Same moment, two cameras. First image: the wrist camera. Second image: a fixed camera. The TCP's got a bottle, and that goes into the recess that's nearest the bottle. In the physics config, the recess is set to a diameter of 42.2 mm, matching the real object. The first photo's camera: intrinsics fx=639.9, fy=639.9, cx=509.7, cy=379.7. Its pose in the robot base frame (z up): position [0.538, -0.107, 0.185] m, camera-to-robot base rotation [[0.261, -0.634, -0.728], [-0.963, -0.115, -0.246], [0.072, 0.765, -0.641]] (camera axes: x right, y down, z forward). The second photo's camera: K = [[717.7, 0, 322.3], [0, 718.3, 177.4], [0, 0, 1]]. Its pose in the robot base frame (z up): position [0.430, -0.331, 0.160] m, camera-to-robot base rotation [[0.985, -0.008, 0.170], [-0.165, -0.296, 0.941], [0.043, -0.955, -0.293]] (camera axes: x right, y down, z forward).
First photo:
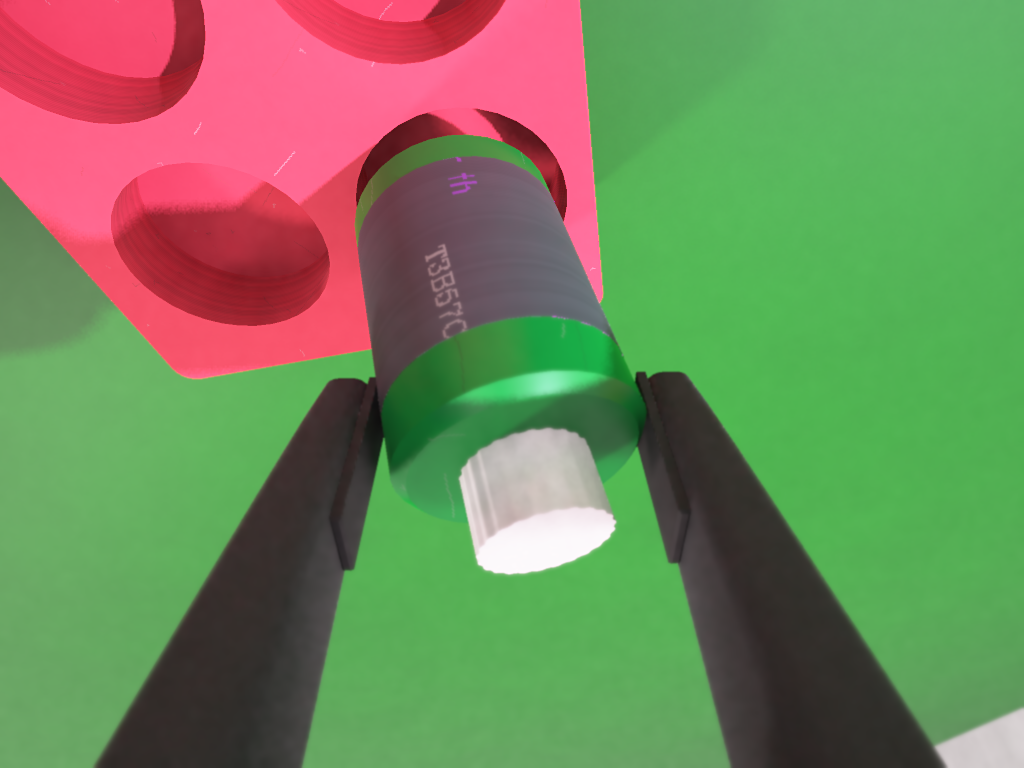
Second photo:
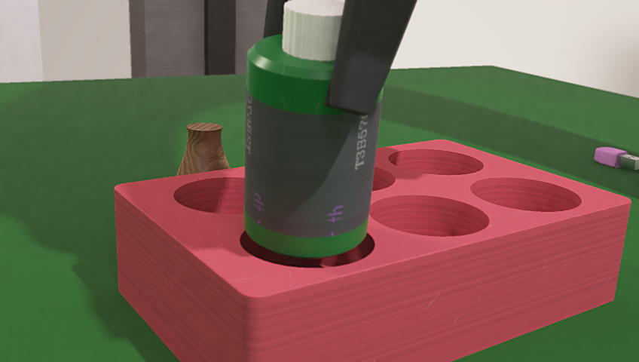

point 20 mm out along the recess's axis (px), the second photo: (310, 178)
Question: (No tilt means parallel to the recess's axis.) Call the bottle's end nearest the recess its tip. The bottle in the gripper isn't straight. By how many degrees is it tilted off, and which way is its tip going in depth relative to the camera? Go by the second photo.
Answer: 9.6°, tip away from the camera
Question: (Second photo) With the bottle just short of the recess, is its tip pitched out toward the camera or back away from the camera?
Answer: Back away from the camera
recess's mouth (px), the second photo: (307, 240)
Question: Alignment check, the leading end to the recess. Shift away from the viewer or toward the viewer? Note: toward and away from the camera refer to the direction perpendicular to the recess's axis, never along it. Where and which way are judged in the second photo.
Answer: toward
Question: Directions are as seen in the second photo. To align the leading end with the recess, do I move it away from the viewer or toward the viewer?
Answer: toward
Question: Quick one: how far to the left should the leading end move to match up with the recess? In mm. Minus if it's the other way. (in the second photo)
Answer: -0.8
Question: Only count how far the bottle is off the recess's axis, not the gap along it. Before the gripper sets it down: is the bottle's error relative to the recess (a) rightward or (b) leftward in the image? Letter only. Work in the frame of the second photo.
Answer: b
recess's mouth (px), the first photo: (463, 209)
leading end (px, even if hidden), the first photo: (453, 218)
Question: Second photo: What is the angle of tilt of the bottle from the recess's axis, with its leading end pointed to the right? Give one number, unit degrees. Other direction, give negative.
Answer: -1.4
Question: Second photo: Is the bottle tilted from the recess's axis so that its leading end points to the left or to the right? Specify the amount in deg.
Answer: 1.4° left
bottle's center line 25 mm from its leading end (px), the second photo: (310, 156)
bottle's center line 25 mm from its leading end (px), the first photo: (479, 307)
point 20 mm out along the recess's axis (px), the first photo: (465, 274)
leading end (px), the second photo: (305, 228)
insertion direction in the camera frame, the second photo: [-0.04, 0.96, 0.29]
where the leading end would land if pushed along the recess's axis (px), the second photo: (305, 237)
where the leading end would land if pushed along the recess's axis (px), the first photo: (453, 209)
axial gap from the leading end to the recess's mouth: 3.1 mm
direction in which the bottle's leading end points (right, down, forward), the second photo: [-0.07, 0.89, 0.45]
